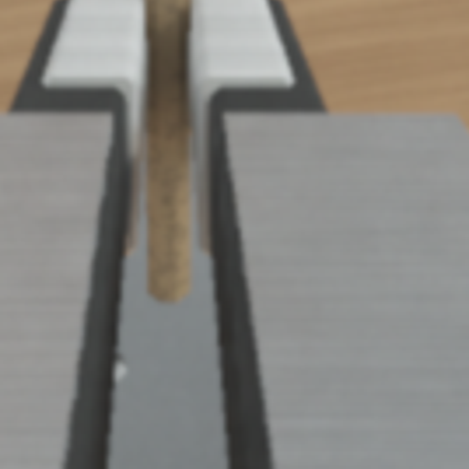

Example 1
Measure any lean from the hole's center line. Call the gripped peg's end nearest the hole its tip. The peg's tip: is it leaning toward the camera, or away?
toward
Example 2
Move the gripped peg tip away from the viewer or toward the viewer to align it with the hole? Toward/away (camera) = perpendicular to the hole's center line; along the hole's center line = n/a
Toward
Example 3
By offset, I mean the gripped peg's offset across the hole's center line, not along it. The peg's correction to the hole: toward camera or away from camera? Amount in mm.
Toward camera, 2.8 mm.
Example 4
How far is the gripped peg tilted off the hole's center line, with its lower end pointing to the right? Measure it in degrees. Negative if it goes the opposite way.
-3.6
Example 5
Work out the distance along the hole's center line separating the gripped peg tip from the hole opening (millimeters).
11.7
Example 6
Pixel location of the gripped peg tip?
(168, 286)
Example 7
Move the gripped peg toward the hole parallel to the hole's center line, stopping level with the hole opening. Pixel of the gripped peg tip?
(172, 342)
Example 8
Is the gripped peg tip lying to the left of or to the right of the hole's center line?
Right
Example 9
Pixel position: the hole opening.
(102, 366)
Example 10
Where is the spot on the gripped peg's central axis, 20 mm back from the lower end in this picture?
(168, 176)
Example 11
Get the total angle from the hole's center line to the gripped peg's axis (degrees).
5.5
